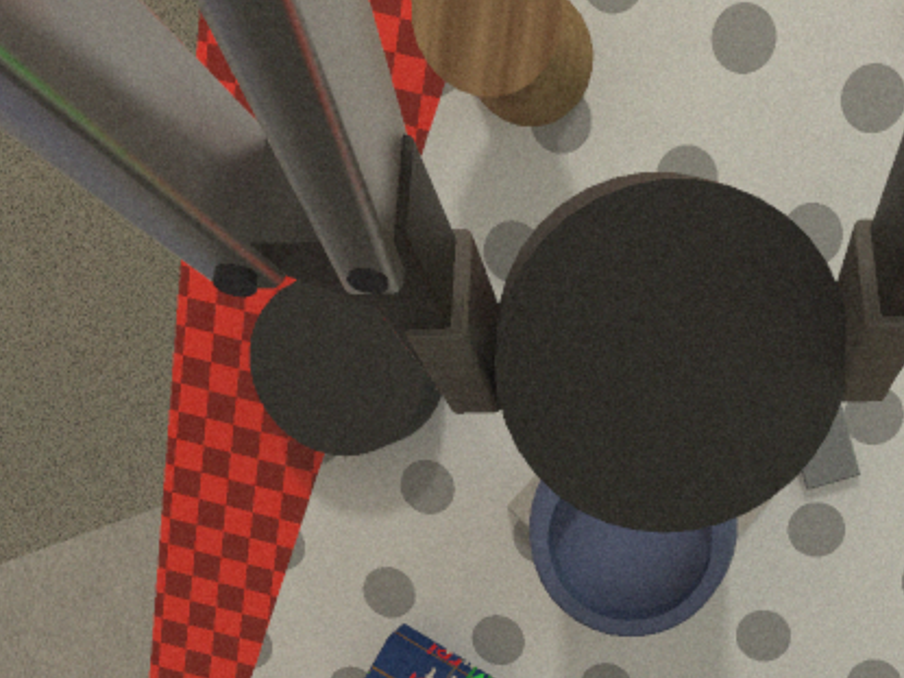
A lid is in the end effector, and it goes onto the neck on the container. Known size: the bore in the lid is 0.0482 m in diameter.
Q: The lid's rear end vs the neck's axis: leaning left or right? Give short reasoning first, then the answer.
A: Leading end at (658, 341)
10 mm back along its center line: (669, 356)
If it were straight, that would be at (658, 337)
The difference has a component of 10.9 px right
At about 6.41 px/mm, that's 10.9 / 6.41 = 1.7 mm
Its rear end leans asin(1.7 / 10) = 10° that way, so its leading end points left
Final answer: Right

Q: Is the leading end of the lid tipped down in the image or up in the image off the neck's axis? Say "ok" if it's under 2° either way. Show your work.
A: Leading end at (658, 341)
10 mm back along its center line: (669, 356)
If it were straight, that would be at (658, 337)
The difference has a component of 18.1 px down in the image
At about 6.51 px/mm, that's 18.1 / 6.51 = 2.8 mm
Its rear end leans asin(2.8 / 10) = 16° that way, so its leading end points up in the image
Final answer: Up

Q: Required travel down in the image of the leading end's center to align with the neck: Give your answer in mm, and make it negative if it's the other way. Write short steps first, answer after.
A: Leading end at (658, 341), neck at (630, 540)
Gap along the axis ≈ 52.7 mm
Pushed straight on, it lands at (661, 354)
Its miss has a component of 186.2 px up in the image
Scale that way ≈ 4.31 px/mm
Offset = 186.2 / 4.31 = 43.2 mm
Final answer: 43.2

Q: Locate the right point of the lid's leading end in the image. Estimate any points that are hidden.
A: (809, 335)

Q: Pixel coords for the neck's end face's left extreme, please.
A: (533, 541)

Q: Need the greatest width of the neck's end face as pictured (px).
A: 193 px

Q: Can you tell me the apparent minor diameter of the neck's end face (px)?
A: 188 px

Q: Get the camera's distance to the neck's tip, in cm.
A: 20.0 cm
